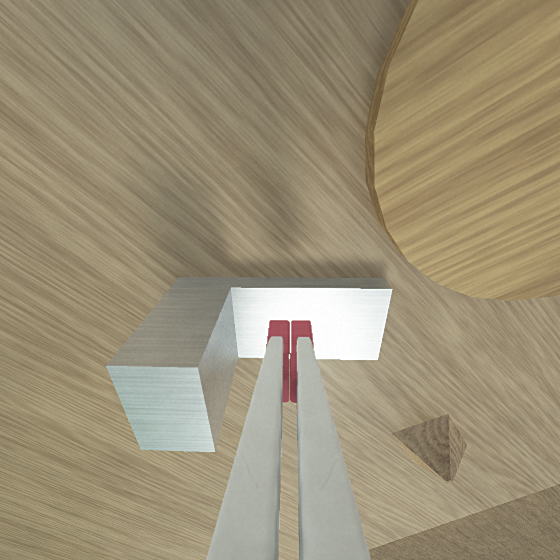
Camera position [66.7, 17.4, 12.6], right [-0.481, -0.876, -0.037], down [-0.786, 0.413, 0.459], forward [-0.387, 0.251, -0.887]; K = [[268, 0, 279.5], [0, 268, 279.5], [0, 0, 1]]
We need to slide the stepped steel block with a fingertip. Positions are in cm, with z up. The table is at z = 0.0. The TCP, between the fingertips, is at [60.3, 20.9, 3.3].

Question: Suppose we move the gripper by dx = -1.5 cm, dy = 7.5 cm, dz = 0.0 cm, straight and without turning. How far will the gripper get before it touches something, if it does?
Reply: About 2.7 cm

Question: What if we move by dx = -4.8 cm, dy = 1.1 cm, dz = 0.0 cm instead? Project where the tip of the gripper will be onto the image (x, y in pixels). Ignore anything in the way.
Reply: [315, 405]

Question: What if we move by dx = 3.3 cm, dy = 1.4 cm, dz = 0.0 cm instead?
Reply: [220, 284]

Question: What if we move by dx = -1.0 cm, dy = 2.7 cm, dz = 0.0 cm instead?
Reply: [248, 366]
